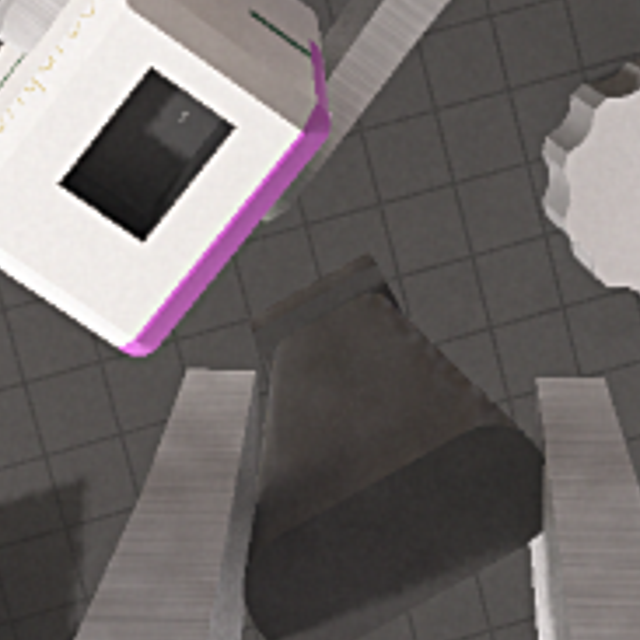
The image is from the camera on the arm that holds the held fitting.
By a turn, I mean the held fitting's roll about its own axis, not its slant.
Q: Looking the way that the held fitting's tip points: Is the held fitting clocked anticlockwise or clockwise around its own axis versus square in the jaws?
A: anticlockwise
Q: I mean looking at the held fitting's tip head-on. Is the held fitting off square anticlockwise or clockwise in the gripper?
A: clockwise
